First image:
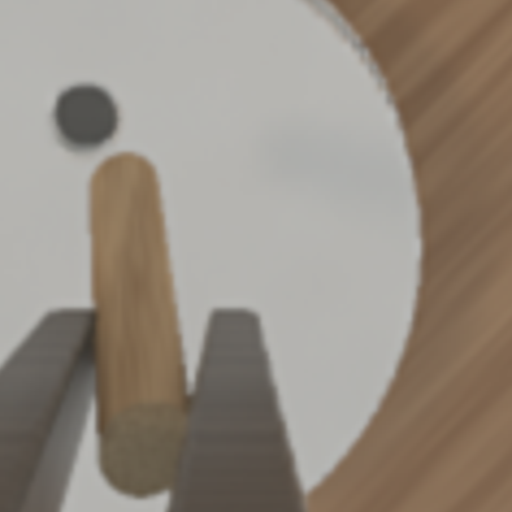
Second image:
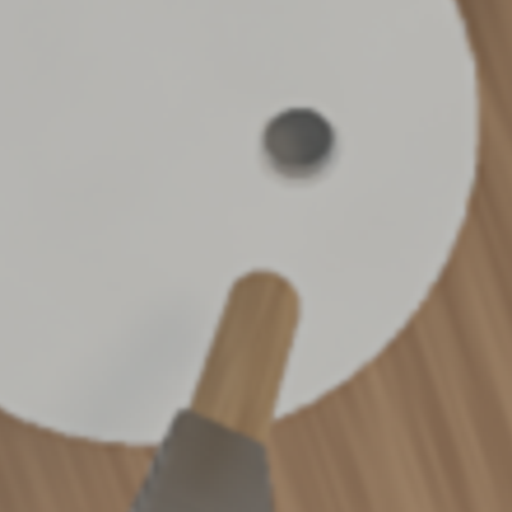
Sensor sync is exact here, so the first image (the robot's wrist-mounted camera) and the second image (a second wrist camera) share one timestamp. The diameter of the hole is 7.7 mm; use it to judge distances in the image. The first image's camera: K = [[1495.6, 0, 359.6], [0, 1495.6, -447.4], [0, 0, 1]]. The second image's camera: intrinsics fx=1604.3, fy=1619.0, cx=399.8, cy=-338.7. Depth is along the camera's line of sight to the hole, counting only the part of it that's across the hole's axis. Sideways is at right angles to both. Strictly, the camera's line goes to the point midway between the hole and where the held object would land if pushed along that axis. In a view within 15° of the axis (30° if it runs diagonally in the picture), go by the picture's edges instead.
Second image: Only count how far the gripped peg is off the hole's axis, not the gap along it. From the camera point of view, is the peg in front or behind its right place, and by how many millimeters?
Behind, 6 mm

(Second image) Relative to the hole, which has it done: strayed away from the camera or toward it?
away

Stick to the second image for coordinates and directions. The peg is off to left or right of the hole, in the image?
Left

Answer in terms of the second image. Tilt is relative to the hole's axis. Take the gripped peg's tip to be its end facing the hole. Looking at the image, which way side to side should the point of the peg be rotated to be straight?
Left

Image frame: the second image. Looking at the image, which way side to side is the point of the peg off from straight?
Right

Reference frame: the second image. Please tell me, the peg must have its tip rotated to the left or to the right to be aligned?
To the left.

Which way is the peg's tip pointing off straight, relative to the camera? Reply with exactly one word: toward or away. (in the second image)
toward

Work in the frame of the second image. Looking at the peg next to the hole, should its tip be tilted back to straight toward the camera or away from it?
Its tip should be tilted back away from the camera.
